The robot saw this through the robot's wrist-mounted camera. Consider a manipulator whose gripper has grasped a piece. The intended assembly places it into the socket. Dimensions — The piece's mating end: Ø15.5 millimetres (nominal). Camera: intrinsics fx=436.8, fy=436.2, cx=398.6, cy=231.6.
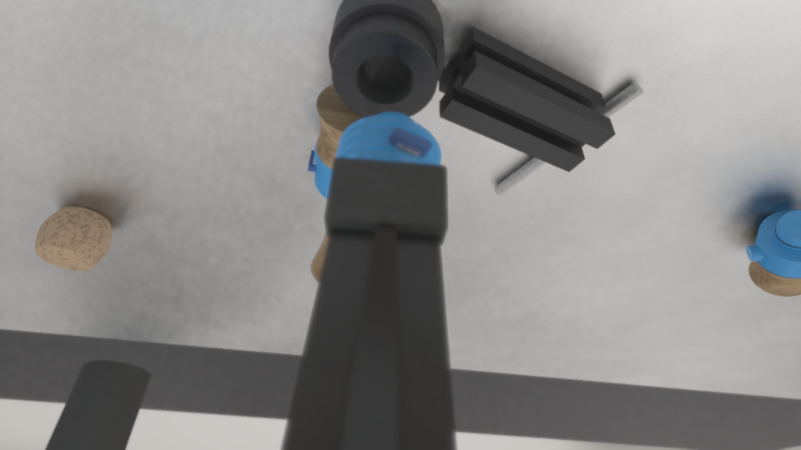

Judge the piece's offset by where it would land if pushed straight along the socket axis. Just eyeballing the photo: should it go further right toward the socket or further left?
It should go further left.

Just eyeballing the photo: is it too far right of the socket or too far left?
It's too far right.

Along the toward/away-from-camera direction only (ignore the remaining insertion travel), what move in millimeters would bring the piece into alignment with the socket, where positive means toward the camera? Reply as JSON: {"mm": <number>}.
{"mm": 4.7}

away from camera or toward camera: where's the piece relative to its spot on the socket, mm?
away from camera, 4.7 mm

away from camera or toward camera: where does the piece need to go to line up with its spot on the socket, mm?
toward camera, 4.7 mm

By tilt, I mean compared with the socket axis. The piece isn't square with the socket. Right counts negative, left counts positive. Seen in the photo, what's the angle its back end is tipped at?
3°
